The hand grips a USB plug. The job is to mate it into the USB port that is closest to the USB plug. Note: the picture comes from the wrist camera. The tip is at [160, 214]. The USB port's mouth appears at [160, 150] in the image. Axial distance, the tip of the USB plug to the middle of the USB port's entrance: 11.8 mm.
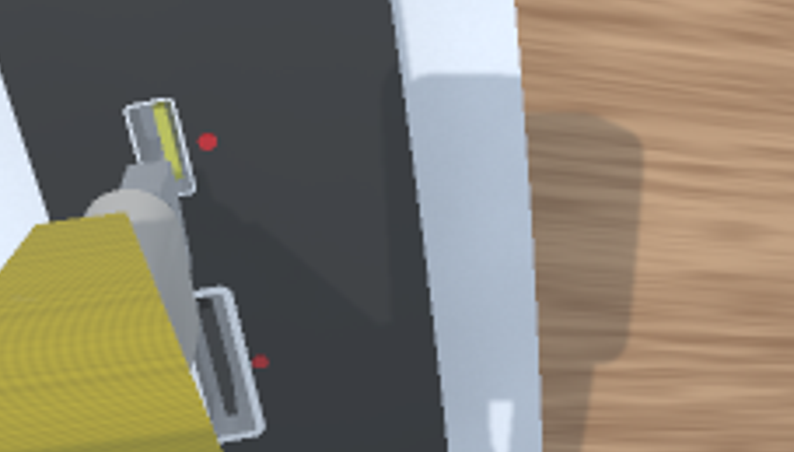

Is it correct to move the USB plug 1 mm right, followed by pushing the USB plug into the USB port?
No. Swing the USB plug's rear end 10 degrees right and 9 degrees away from the camera, pivoting on its tip. Then make that move, and push it straight in.
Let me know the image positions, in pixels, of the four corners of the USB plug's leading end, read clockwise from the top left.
[127, 163], [171, 159], [192, 263], [149, 267]
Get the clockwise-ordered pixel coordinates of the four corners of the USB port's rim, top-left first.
[126, 108], [170, 99], [193, 190], [151, 199]
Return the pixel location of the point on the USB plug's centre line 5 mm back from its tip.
[153, 238]
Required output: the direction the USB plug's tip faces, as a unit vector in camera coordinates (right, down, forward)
[0.13, -0.39, 0.91]
